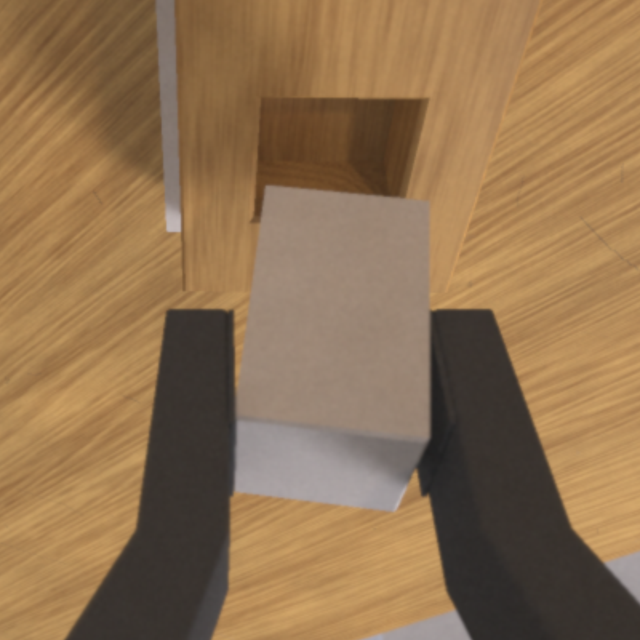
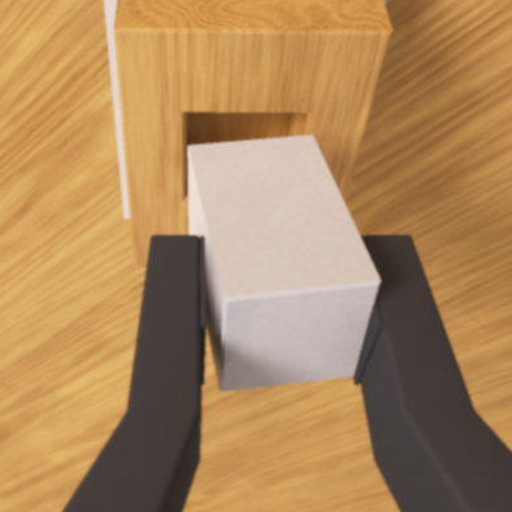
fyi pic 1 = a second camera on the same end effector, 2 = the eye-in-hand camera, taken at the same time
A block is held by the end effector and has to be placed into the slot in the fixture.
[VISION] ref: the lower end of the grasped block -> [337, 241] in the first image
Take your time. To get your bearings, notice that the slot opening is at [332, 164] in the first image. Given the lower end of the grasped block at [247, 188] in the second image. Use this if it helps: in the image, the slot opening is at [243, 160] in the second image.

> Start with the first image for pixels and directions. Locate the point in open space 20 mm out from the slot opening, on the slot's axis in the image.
[346, 263]
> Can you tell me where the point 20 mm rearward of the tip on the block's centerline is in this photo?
[329, 362]
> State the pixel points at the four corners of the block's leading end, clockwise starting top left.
[269, 185], [425, 200], [398, 291], [263, 277]
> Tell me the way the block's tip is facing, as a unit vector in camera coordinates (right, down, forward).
[0.14, -0.83, 0.55]
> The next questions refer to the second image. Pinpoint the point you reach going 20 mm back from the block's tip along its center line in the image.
[272, 267]
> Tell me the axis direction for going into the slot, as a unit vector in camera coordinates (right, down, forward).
[0.00, -0.77, 0.64]
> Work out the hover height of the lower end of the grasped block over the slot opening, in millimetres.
11.7
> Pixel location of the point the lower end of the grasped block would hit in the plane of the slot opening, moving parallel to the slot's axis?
[243, 144]
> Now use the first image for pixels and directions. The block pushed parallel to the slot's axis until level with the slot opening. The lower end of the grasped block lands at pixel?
[330, 186]
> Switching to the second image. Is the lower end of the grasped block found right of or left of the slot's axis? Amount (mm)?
0.4 mm right
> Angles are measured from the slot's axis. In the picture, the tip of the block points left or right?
left
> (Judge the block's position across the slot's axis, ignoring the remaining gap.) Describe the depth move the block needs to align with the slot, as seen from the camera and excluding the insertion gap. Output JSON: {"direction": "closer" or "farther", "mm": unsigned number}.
{"direction": "farther", "mm": 4.2}
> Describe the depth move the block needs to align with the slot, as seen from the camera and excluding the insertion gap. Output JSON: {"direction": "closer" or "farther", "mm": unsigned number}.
{"direction": "farther", "mm": 4.2}
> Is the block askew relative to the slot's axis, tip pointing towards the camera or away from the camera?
away
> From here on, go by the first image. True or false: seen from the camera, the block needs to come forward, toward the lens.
True
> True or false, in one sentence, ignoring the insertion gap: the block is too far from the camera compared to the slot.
True, it is too far from the camera.
